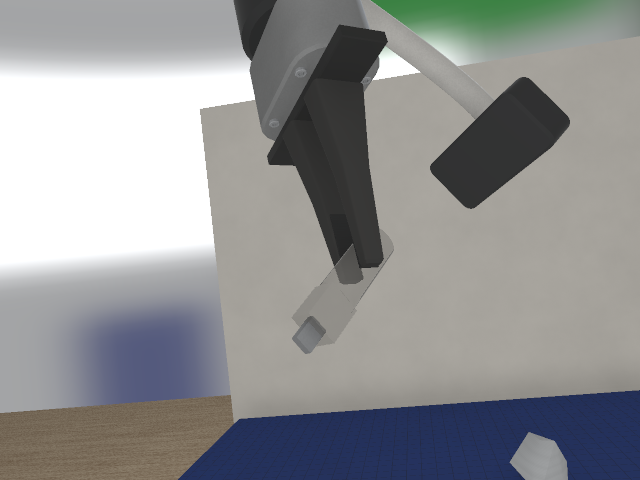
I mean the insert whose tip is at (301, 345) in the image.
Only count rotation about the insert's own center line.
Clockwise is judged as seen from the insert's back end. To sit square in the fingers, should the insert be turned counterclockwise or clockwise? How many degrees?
16.6° clockwise
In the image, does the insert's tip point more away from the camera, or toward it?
toward
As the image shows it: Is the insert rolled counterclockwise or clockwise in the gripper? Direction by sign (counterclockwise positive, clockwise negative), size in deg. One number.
-16.6
